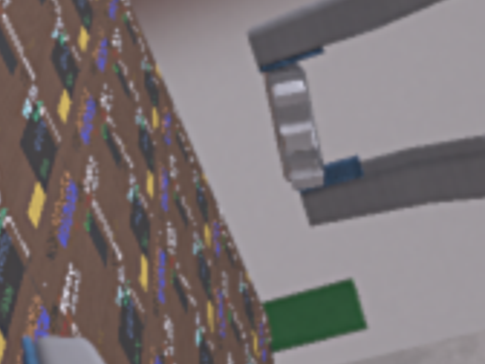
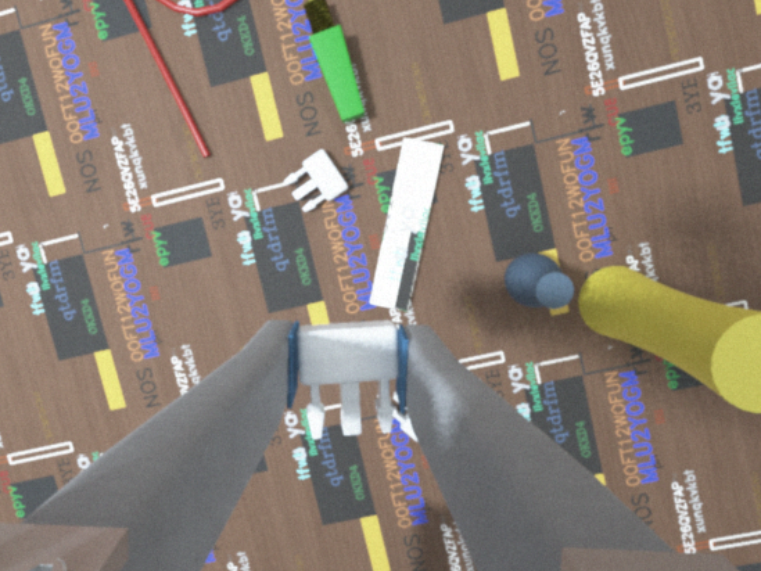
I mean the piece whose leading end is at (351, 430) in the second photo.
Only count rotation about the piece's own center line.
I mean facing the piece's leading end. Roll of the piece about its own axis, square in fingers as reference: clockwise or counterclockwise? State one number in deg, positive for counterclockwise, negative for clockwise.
-6
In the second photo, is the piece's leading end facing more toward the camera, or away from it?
away
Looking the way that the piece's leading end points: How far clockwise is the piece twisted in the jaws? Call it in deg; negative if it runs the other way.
-6
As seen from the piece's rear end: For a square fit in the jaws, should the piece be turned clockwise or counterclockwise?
clockwise
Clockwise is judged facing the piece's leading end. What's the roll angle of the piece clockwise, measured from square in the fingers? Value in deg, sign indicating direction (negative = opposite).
6
